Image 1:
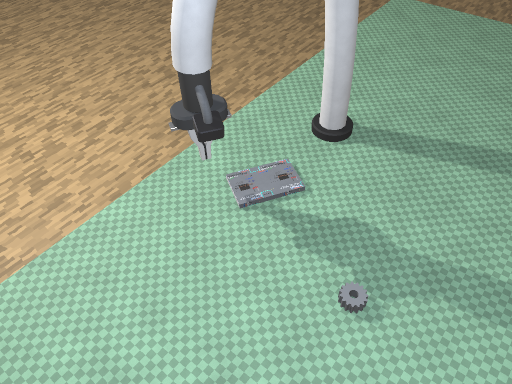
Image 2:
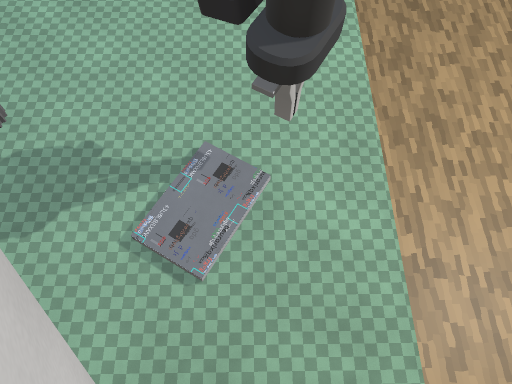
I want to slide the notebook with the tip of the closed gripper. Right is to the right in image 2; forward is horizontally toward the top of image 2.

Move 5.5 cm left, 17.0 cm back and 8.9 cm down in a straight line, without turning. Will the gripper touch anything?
Yes
